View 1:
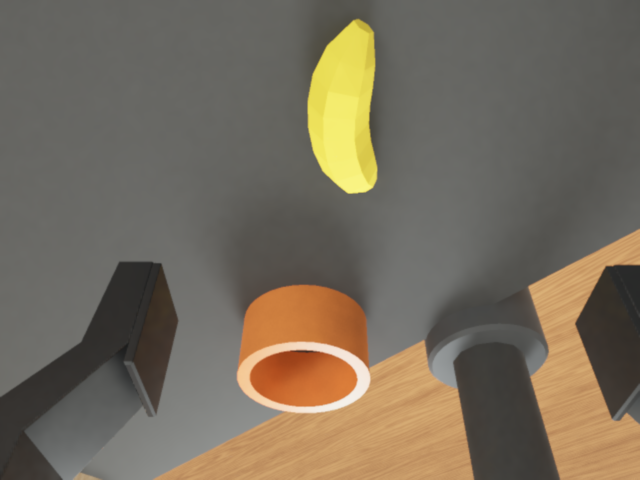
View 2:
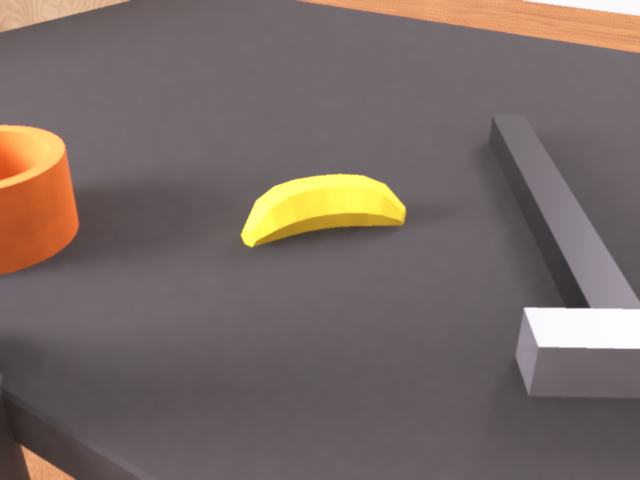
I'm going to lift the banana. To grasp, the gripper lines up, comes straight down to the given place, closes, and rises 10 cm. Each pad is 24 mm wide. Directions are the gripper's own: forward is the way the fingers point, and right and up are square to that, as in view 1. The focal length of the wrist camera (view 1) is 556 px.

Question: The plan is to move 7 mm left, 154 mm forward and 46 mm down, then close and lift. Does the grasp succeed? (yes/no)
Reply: yes

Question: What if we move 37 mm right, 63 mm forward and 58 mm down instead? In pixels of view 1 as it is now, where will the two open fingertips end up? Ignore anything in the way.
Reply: (317, 265) and (580, 267)

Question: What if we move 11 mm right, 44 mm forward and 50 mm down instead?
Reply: (248, 286) and (535, 288)
